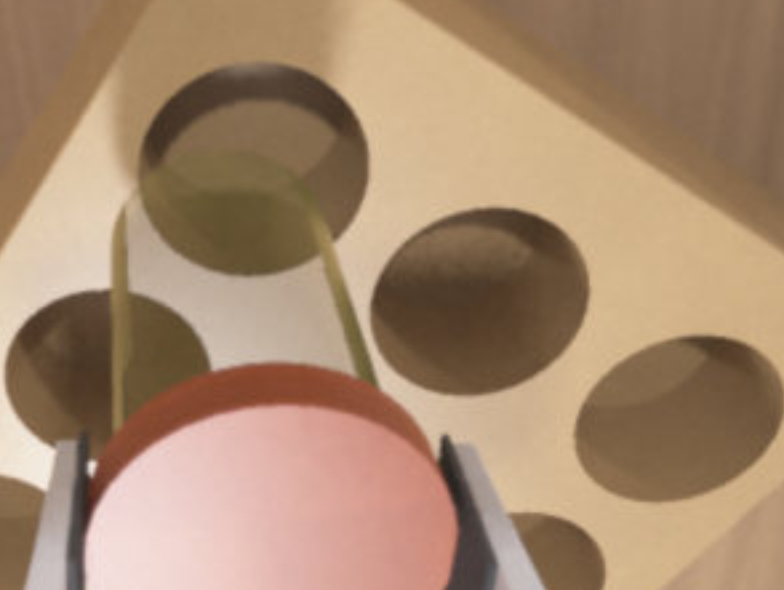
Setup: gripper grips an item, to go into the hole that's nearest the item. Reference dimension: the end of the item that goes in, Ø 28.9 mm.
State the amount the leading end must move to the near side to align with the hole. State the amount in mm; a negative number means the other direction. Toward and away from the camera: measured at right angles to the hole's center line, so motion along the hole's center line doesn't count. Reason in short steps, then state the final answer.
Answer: Leading end at (218,246), hole at (253,174)
Gap along the axis ≈ 12.1 mm
Pushed straight in, it lands at (215,206)
Its miss has a component of 27.5 px to the far side
Scale that way ≈ 6.56 px/mm
Offset = 27.5 / 6.56 = 4.2 mm
Final answer: 4.2
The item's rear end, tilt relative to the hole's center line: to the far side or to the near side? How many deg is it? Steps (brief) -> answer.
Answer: If it were straight, the item would be seen about 28° from end-on
It's seen about 28° from end-on
Its rear end leans 28 - 28 = 0°
Final answer: 0°
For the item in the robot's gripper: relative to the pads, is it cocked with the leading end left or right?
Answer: Left
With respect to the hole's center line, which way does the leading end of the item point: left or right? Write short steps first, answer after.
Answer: Leading end at (218,246)
50 mm back along its center line: (257,478)
If it were straight, that would be at (235,478)
The difference has a component of 22.1 px right
At about 9.94 px/mm, that's 22.1 / 9.94 = 2.2 mm
Its rear end leans asin(2.2 / 50) = 3° that way, so its leading end points left
Final answer: Left
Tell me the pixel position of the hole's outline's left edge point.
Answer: (138,188)
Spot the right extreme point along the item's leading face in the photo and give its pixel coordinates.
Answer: (315,233)
